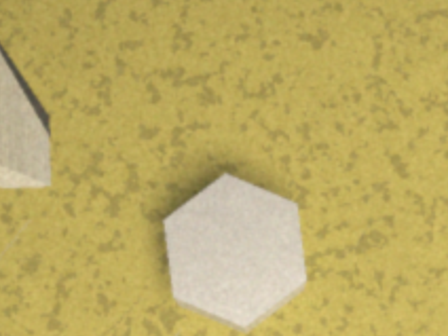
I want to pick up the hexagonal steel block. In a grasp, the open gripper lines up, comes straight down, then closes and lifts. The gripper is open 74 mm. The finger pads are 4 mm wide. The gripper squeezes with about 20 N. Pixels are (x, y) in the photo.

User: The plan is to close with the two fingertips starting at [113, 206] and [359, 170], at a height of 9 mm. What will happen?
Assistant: A finger catches its edge, and pushes it aside.
